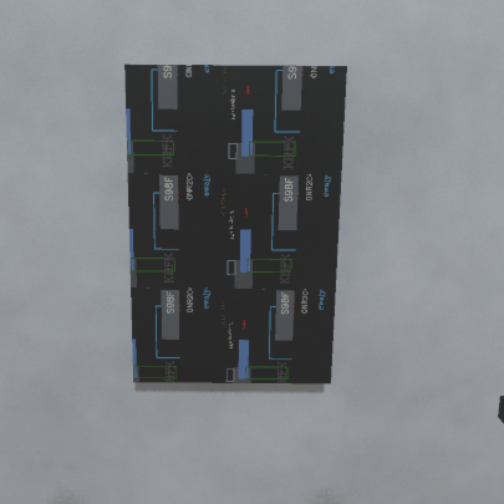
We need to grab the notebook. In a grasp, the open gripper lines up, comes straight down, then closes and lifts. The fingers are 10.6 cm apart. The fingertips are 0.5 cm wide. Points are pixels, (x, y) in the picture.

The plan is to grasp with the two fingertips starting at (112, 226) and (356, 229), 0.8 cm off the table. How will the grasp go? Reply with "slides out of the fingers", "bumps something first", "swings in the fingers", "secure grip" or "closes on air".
secure grip
